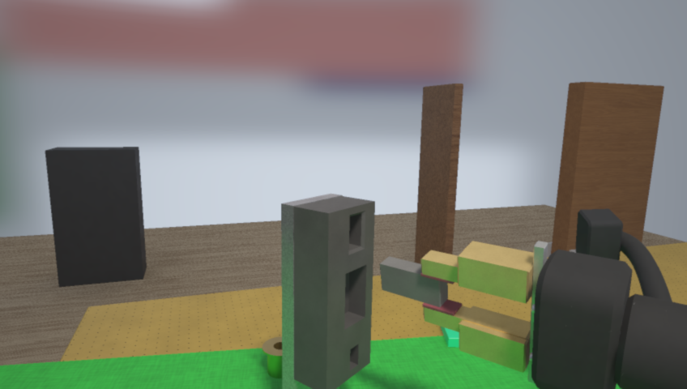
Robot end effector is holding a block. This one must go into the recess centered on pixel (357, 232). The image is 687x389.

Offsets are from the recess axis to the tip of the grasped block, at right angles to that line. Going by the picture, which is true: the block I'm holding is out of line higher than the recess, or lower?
lower
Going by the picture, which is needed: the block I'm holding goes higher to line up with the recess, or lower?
higher
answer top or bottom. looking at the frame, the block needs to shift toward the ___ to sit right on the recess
top
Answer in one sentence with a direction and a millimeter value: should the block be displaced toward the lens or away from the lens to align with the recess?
It should be displaced 37 mm toward the lens.
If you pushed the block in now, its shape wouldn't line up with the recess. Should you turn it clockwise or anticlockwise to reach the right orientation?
Turn it clockwise.
